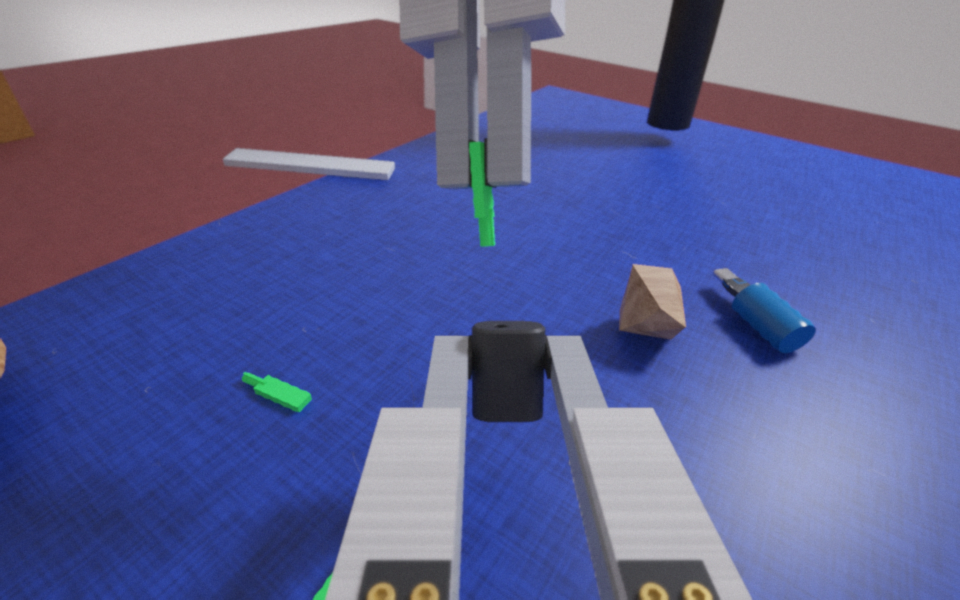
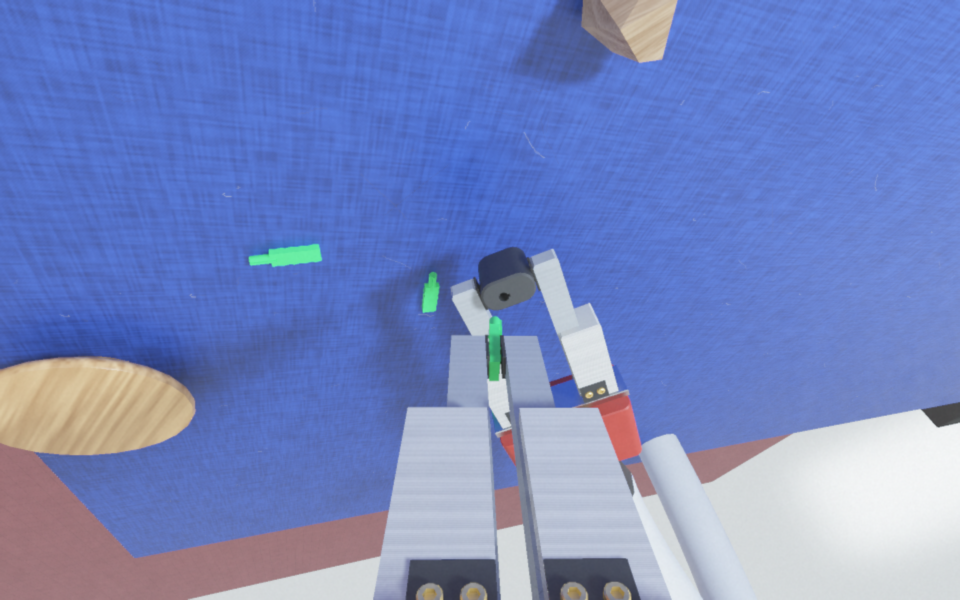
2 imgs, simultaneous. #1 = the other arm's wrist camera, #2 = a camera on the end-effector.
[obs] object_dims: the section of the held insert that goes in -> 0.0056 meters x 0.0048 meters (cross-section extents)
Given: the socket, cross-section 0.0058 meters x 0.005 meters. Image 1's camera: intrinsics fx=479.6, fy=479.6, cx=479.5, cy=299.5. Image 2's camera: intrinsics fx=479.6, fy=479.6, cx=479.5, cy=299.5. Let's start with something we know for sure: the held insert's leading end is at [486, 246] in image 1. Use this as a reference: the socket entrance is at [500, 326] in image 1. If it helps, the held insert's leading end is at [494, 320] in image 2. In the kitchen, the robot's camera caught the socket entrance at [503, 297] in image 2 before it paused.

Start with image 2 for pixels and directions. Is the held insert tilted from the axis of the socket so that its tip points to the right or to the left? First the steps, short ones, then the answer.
Tip at [494, 320]
30 mm back along its center line: [494, 360]
If it were straight, that would be at [500, 359]
The difference has a component of 5.8 px to the left
At about 2.58 px/mm, that's 5.8 / 2.58 = 2.2 mm
Its tail end leans asin(2.2 / 30) = 4° that way, so its tip points to the right
Final answer: right
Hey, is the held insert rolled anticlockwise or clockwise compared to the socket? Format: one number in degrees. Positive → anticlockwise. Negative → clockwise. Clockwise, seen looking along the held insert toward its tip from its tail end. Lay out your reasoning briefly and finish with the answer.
Across its tip, its midline runs from [488, 320] to [500, 321]
Matched to the socket, that would run from [488, 322] to [500, 318]
So it's rolled about 22° clockwise
Final answer: -22
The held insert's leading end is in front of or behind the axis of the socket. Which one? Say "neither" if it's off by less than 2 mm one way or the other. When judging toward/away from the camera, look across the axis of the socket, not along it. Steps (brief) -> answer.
Image 2: tip at [494, 320], socket at [503, 297]
Image 1: tip at [486, 246], socket at [500, 326]
Let g be the gap along the axis, d the offset away from image 2's camera, and s the offset to the right in image 2
s ≈ -6.3 mm
In image 2 it looks 9.4 mm out along the axis: 0.47 g + 0.88 d + 0.02 s = 9.4
In image 1 it looks 30.2 mm out along the axis: 0.97 g - 0.24 d - 0.04 s = 30.2
Solving: g = 29.6 mm, d = -5.0 mm
Final answer: in front
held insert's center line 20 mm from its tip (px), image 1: [482, 192]
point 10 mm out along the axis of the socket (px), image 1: [500, 300]
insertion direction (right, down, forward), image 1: [0.00, 0.98, 0.19]
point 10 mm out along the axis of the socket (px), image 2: [505, 306]
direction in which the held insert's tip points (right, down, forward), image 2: [0.02, -0.47, 0.88]
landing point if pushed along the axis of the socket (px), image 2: [489, 290]
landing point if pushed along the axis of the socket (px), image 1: [486, 322]
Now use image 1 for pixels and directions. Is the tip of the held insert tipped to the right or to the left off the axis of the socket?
right
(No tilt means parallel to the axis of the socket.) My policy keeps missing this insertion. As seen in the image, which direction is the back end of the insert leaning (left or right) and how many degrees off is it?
Left, 4 degrees
